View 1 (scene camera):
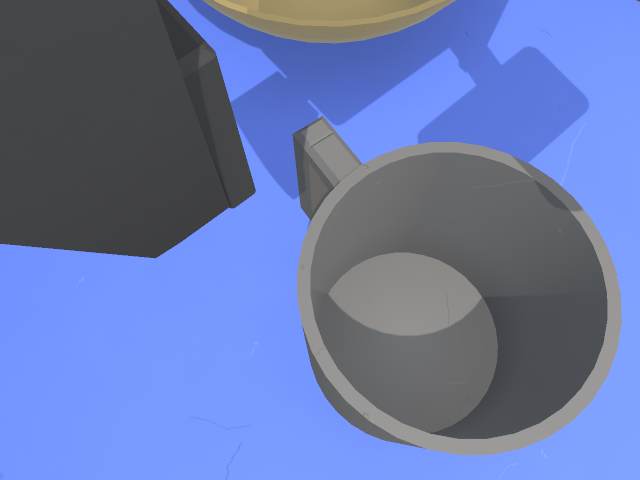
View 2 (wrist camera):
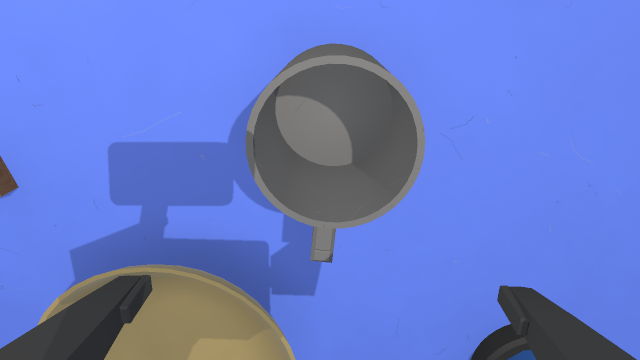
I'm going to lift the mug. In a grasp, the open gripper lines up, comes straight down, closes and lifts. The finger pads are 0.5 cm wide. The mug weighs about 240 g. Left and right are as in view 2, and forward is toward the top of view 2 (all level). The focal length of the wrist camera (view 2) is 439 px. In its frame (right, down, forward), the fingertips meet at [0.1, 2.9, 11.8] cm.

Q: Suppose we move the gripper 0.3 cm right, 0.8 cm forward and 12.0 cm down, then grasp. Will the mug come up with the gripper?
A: Yes

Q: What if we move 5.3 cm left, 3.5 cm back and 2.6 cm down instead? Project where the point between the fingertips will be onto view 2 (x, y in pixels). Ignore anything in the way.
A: [175, 327]

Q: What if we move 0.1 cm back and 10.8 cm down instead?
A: [327, 164]
